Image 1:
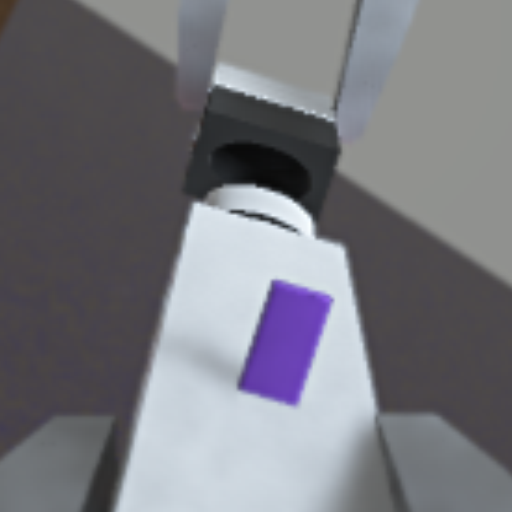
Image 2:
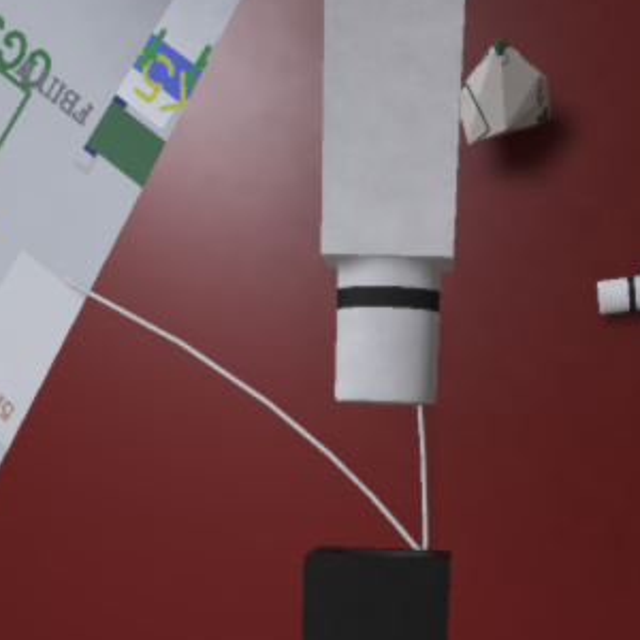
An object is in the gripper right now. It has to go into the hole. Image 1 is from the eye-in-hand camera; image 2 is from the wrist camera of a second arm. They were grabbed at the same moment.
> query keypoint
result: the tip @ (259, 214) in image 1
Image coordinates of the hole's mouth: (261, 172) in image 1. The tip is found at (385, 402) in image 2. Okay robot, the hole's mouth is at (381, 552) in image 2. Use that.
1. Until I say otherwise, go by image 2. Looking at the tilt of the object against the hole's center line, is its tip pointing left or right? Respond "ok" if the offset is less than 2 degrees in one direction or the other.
ok
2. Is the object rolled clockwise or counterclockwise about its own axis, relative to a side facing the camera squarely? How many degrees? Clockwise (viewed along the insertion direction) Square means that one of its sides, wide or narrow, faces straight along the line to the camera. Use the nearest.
Clockwise, 5 degrees
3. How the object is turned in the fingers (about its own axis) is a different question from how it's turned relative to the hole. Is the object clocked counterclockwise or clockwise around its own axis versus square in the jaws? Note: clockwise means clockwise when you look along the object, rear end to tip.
Clockwise
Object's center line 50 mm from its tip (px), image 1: (251, 409)
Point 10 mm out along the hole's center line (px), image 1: (260, 194)
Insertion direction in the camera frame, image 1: [-0.01, -0.15, 0.99]
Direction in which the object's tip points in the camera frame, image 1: [-0.01, -0.15, 0.99]
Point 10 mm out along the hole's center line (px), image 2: (383, 466)
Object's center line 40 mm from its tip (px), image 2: (396, 43)
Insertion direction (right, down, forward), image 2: [-0.03, 1.00, 0.06]
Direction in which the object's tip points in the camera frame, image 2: [-0.03, 1.00, 0.06]
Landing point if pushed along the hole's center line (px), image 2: (381, 552)
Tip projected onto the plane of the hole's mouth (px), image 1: (260, 173)
